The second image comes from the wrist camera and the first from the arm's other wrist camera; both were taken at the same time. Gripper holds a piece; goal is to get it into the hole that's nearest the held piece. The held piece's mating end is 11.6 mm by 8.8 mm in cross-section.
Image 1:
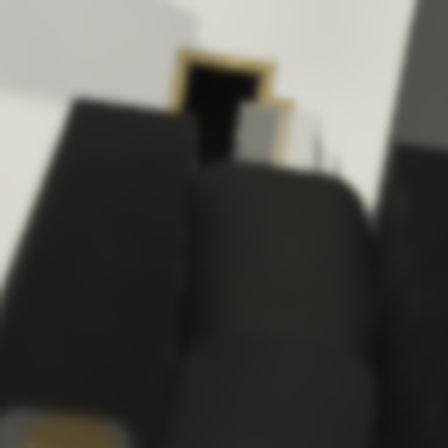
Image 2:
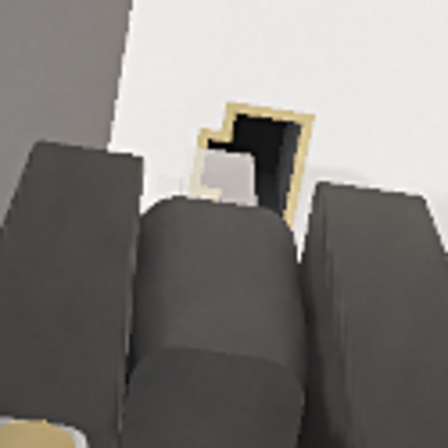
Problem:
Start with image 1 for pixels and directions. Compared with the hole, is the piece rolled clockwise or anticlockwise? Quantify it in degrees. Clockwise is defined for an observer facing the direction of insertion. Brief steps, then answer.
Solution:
Across its tip, its midline runs from (220, 161) to (321, 175)
Matched to the hole, that would run from (220, 160) to (321, 176)
So it's rolled about 1° anticlockwise
Answer: Anticlockwise, 1°

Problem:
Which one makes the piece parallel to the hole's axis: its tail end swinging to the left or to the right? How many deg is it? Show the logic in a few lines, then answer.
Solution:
Tip at (270, 168)
30 mm back along its center line: (271, 332)
If it were straight, that would be at (271, 332)
The difference has a component of 0.0 px to the right
At about 13.91 px/mm, that's 0.0 / 13.91 = 0.0 mm
Its tail end leans asin(0.0 / 30) = 0° that way
Answer: 0°

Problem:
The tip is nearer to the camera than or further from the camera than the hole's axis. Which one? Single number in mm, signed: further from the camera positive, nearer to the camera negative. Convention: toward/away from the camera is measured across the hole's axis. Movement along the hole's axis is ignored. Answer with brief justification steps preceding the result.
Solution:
Image 1: tip at (270, 168), hole at (215, 126)
Image 2: tip at (209, 204), hole at (258, 171)
Let g be the gap along the axis, d the offset away from image 1's camera, and s the offset to the right in image 1
s ≈ 5.0 mm
In image 1 it looks 3.3 mm out along the axis: 0.37 g + 0.93 d - 0.03 s = 3.3
In image 2 it looks 2.9 mm out along the axis: 0.38 g - 0.92 d - 0.1 s = 2.9
Solving: g = 9.1 mm, d = 0.1 mm
Answer: 0.1
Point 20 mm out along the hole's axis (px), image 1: (209, 219)
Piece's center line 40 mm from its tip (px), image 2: (210, 409)
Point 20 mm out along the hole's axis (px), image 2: (264, 252)
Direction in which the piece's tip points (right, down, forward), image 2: [0.02, -0.32, 0.95]
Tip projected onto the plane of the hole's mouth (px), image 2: (209, 169)
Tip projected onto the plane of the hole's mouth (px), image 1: (270, 128)

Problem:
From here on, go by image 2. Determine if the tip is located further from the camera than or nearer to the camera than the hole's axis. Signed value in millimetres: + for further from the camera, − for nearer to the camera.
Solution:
-0.4
